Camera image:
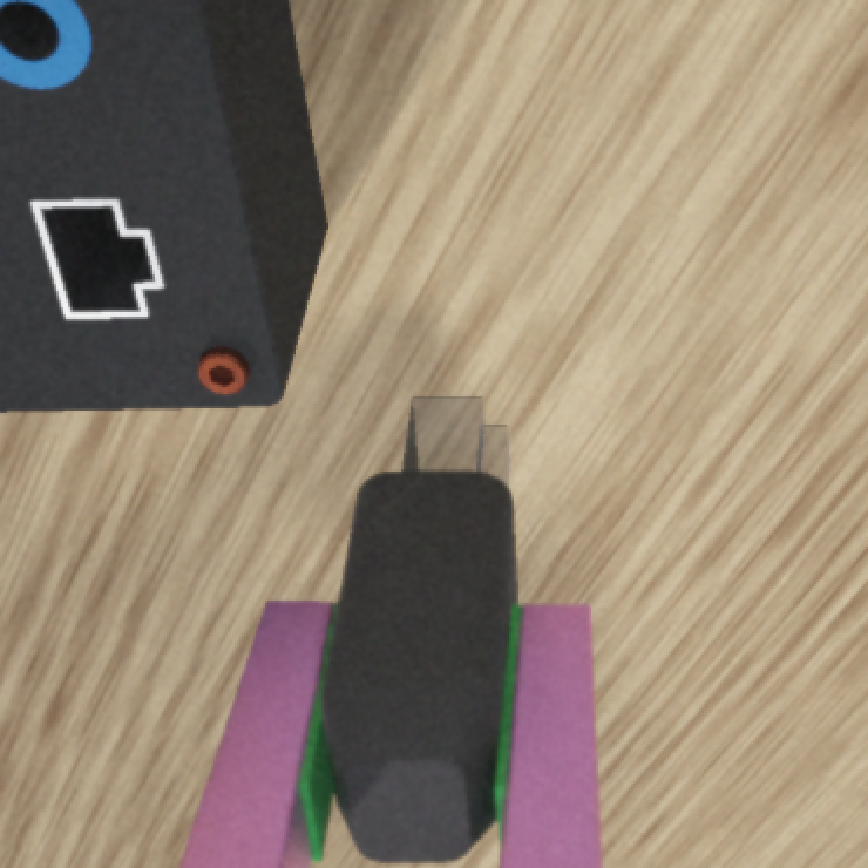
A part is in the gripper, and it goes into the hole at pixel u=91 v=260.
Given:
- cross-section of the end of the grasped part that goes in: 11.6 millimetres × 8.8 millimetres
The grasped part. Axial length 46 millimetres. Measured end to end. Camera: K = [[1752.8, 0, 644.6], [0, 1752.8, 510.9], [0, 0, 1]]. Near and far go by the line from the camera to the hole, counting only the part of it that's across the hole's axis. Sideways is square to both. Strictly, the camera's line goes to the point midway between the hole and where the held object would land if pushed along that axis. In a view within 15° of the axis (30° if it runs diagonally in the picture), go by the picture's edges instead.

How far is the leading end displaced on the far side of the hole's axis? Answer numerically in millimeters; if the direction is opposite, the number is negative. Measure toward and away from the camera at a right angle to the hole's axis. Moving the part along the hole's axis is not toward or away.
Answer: 0.7
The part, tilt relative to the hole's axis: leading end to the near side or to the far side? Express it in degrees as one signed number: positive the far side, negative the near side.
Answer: 2
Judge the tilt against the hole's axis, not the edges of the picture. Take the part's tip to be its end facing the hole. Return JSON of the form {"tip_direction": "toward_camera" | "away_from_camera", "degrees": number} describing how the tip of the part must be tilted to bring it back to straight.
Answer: {"tip_direction": "toward_camera", "degrees": 2}
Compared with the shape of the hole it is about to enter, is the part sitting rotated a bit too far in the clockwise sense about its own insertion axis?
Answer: Yes
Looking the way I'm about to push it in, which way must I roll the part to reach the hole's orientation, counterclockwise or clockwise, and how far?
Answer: Counterclockwise, 2°.
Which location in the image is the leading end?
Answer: (451, 444)
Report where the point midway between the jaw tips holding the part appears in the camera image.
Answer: (431, 641)
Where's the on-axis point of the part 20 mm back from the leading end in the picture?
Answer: (435, 583)
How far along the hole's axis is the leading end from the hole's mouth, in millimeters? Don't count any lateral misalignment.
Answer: 11.0 mm
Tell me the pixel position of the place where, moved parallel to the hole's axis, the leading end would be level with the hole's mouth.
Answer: (461, 375)
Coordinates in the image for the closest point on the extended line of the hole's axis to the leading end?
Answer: (61, 327)
